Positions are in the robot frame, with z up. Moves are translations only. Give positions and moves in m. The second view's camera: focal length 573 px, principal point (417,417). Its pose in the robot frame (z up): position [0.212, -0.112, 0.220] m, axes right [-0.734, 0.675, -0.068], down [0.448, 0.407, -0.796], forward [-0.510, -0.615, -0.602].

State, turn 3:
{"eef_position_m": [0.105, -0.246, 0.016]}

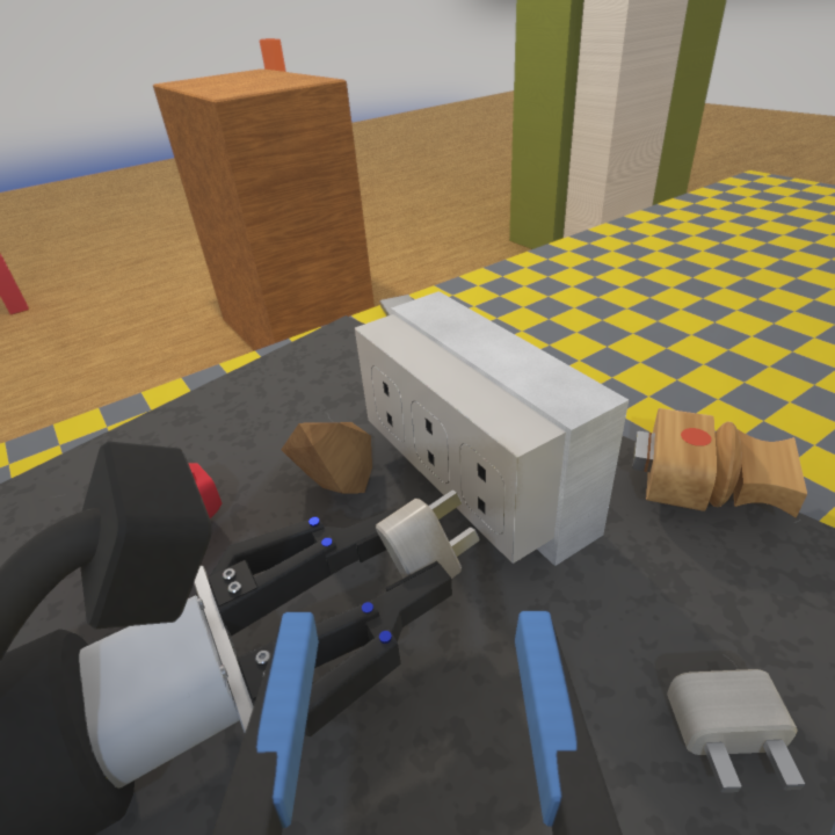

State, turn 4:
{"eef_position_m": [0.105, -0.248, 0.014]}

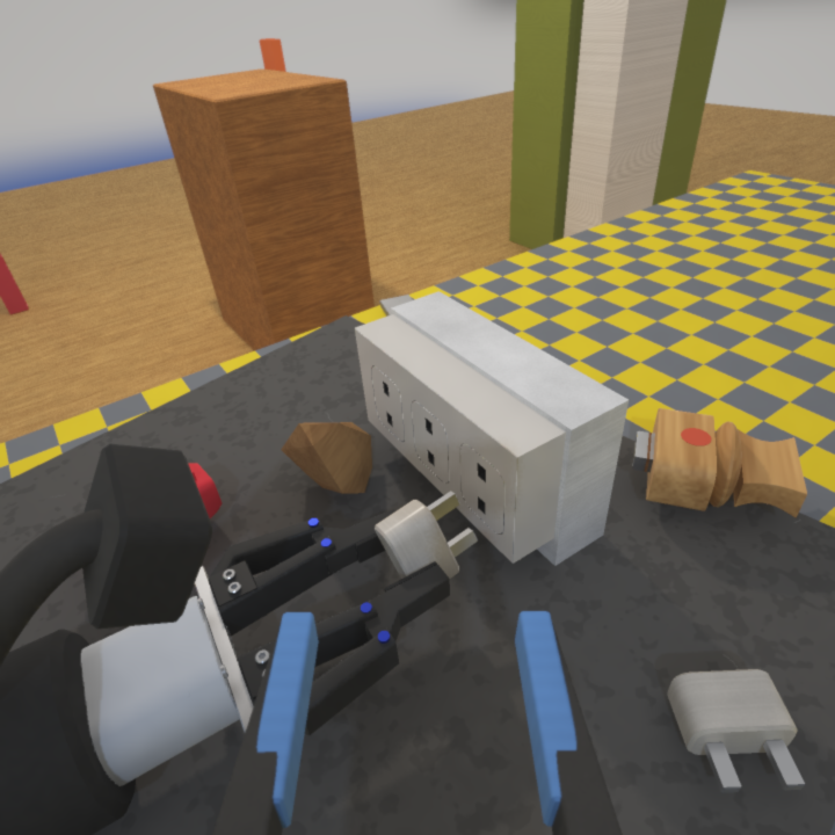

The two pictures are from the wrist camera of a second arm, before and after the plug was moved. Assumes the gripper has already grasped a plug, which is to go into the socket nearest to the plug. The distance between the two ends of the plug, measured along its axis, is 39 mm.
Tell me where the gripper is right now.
[0.105, -0.248, 0.014]
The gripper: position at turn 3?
[0.105, -0.246, 0.016]
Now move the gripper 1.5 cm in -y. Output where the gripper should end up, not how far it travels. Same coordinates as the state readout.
[0.105, -0.263, 0.014]
